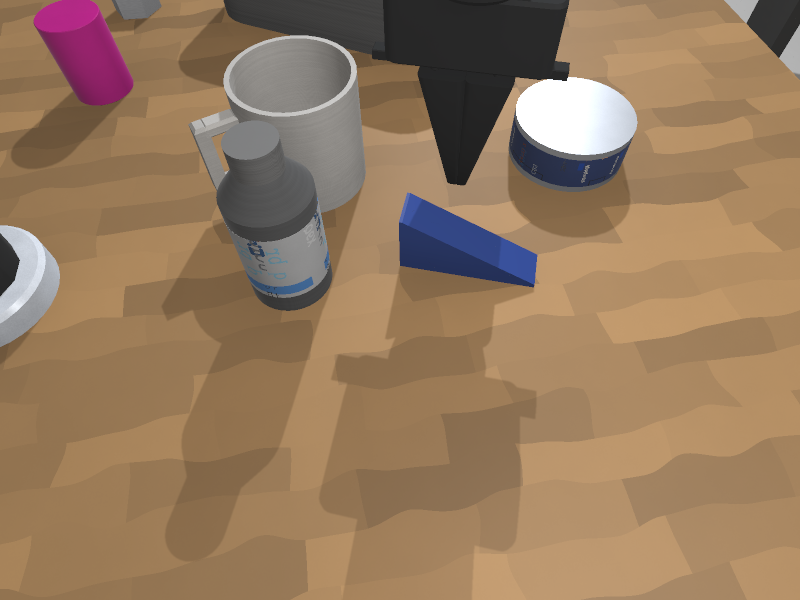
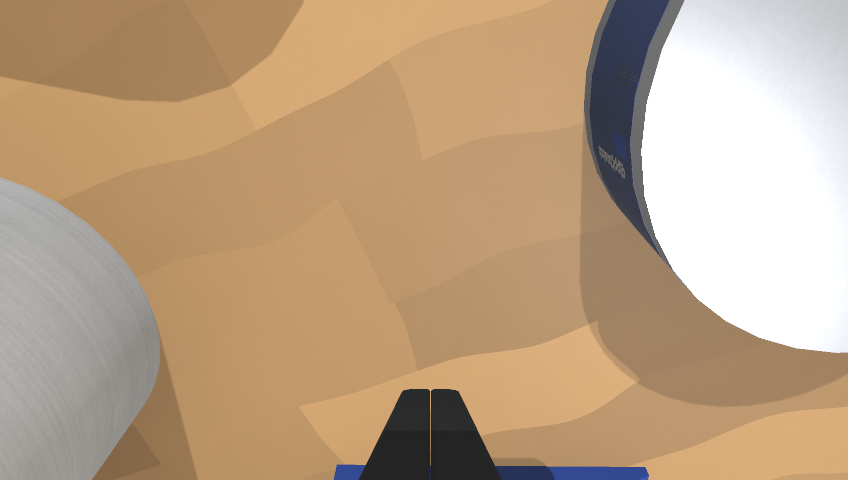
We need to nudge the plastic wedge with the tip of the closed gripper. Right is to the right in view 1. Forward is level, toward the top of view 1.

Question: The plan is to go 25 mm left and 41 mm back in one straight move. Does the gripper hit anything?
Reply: Yes
